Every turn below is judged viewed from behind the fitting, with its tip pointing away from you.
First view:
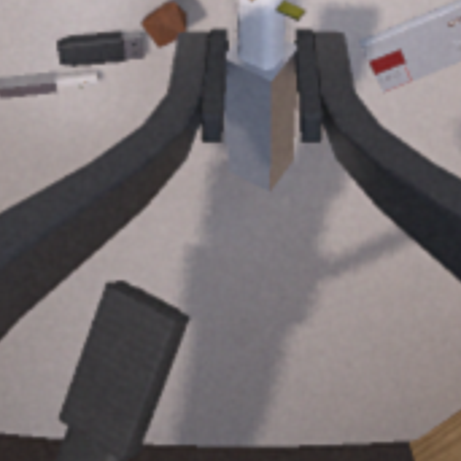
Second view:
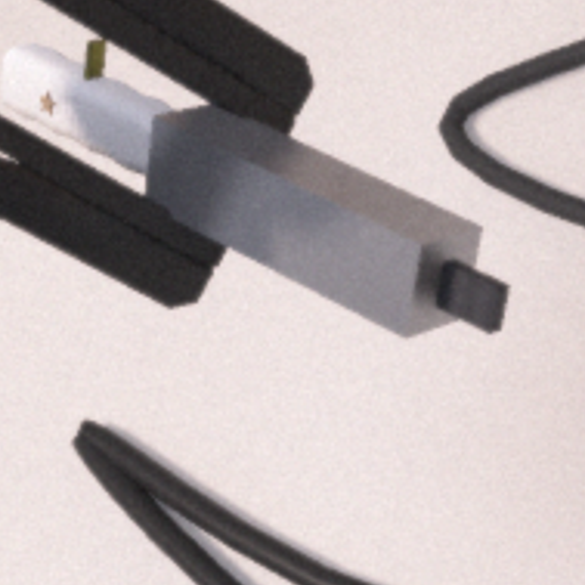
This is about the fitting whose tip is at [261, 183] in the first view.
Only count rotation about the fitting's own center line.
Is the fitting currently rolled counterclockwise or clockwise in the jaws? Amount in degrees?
clockwise, 32°
